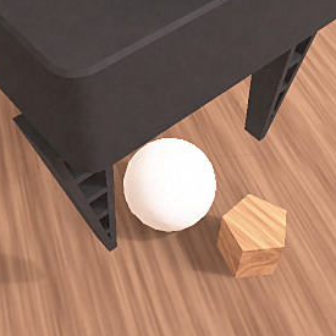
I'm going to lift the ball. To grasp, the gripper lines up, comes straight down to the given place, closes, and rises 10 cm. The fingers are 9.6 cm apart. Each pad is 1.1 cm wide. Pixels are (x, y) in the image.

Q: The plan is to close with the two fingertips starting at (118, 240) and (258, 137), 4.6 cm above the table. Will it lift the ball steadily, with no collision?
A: No.
